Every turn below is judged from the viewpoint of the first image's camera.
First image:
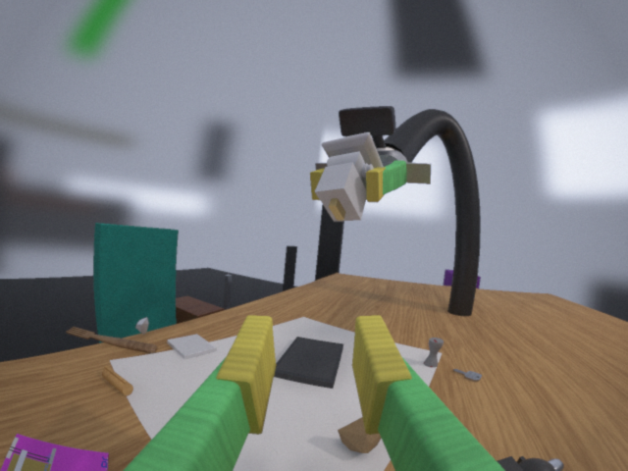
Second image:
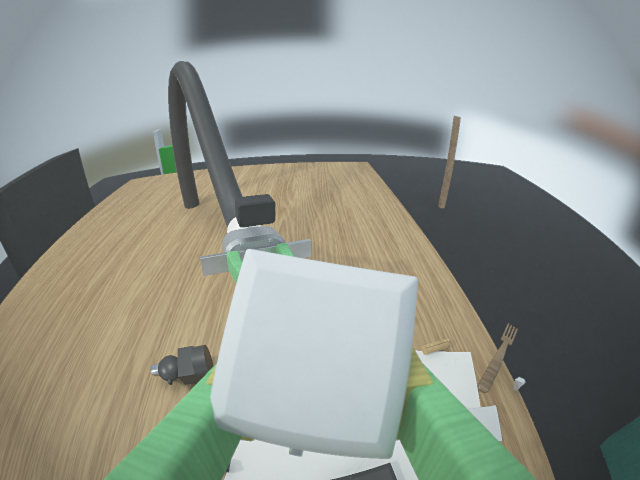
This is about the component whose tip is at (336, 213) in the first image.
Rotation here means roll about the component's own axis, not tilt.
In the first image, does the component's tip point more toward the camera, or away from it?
Toward

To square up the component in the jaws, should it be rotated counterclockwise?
No

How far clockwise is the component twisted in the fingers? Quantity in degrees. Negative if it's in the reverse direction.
-10.3
